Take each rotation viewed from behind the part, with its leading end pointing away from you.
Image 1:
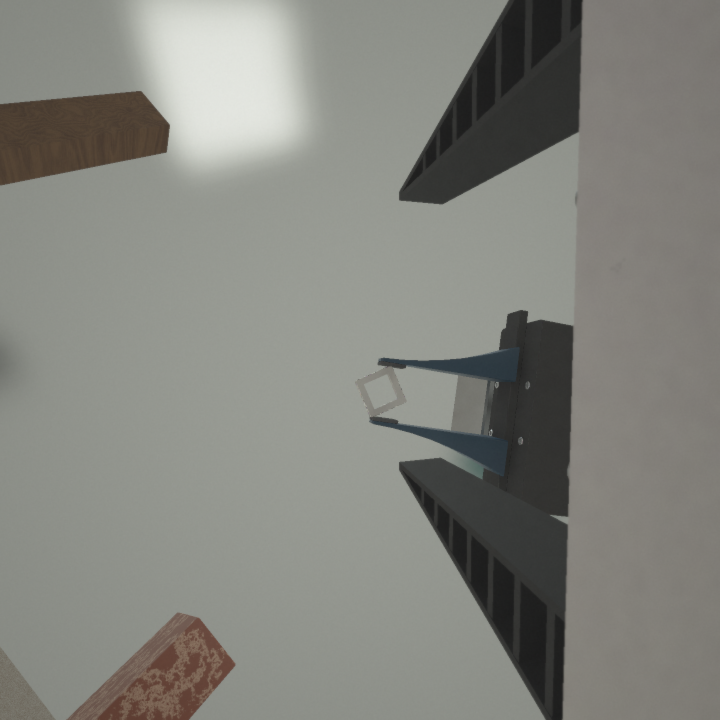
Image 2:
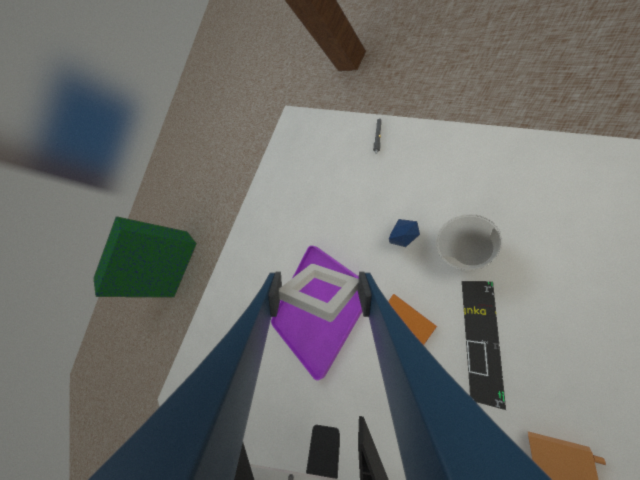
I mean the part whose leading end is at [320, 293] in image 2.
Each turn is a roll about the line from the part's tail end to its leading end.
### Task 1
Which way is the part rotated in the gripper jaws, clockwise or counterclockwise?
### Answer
Clockwise
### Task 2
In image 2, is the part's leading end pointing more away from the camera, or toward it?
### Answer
Away
